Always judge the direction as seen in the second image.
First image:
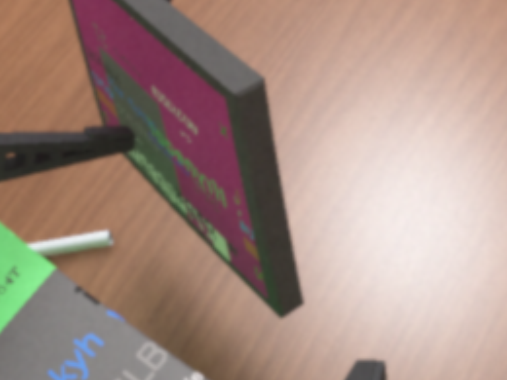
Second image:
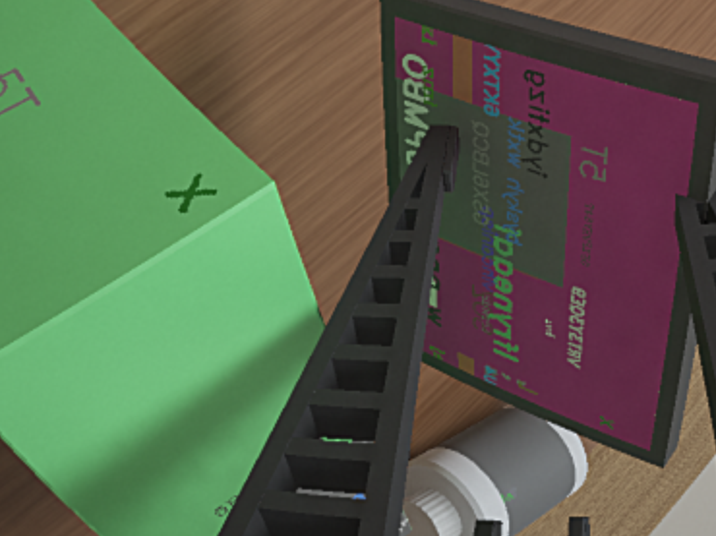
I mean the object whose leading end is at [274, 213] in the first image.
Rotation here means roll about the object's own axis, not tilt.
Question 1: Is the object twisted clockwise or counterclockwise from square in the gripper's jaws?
Clockwise
